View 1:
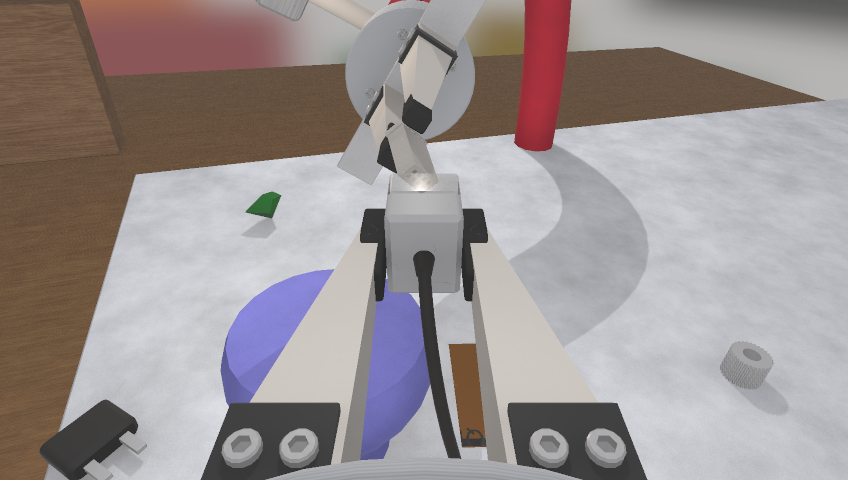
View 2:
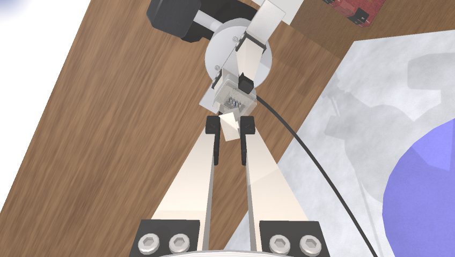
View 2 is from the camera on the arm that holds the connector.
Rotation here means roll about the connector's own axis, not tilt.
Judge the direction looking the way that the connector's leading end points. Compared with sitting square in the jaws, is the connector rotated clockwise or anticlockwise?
anticlockwise

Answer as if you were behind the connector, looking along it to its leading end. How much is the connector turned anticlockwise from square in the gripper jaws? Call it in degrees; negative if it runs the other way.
+15.9

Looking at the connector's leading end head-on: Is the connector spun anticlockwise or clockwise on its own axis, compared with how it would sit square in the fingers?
clockwise
